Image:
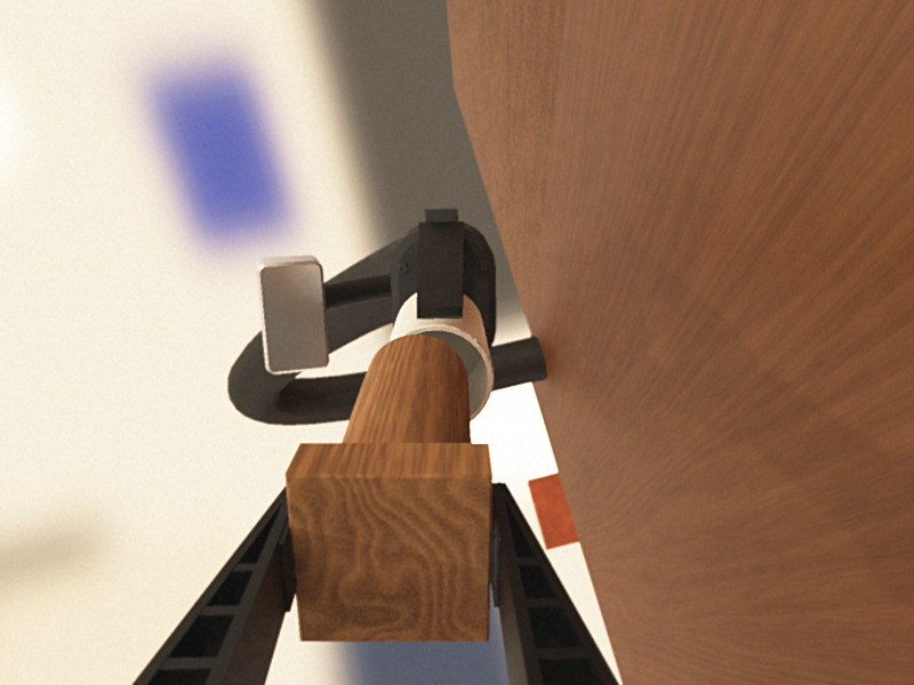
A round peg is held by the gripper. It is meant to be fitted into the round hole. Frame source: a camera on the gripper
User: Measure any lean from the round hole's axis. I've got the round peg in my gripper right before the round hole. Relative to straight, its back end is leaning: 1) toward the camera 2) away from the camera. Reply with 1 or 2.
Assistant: 2
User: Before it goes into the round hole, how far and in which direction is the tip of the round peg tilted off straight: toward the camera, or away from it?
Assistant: 3° toward the camera
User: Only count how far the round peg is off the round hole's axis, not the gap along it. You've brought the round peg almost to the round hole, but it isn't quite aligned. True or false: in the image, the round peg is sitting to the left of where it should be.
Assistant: True
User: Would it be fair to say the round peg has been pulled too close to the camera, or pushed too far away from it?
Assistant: pushed
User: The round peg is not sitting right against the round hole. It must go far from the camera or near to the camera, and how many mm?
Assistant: Near to the camera, by 1 mm.
